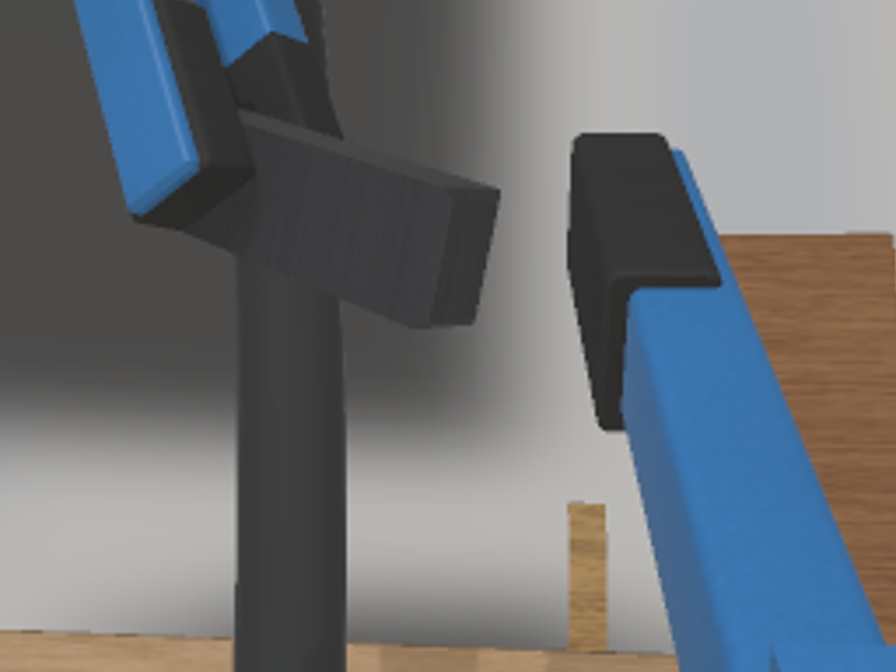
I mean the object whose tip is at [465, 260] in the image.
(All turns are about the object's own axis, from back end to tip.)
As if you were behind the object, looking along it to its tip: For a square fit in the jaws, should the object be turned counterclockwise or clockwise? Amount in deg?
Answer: 8 degrees counterclockwise

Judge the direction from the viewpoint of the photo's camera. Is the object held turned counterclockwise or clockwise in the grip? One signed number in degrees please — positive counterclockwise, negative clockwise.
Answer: +8
